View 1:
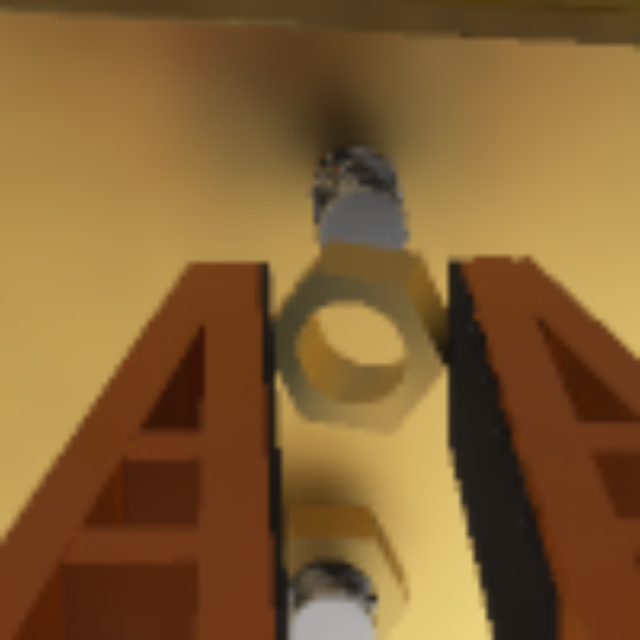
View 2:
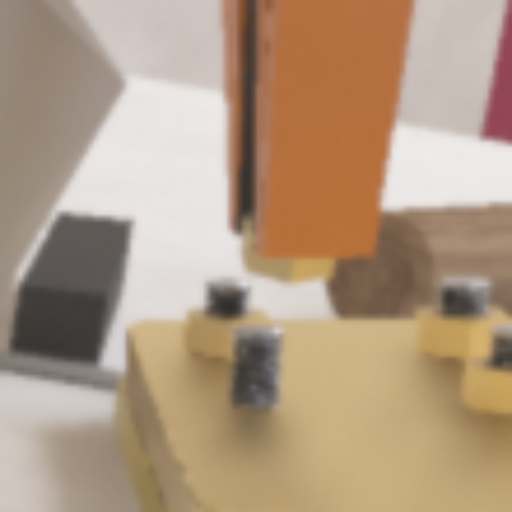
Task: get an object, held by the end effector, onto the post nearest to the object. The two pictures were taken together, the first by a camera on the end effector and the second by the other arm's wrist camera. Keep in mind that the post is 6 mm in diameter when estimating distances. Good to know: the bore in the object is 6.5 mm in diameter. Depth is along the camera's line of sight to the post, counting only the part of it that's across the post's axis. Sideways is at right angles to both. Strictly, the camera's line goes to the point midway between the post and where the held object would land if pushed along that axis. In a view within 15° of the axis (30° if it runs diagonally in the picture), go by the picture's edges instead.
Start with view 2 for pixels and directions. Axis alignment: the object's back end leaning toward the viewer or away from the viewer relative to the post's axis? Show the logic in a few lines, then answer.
If it were straight, the object would be seen about 80° from end-on
It's seen about 65° from end-on
Its back end leans 80 - 65 = 15° toward the viewer, so its leading end points away from the viewer
Final answer: toward
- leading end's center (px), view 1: (369, 316)
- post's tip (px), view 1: (362, 233)
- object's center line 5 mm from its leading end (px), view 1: (352, 353)
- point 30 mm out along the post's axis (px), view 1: (399, 437)
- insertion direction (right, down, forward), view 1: [-0.01, -0.24, 0.97]
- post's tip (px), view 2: (257, 328)
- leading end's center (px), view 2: (284, 265)
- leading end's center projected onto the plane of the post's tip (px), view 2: (281, 328)
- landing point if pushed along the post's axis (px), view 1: (362, 272)
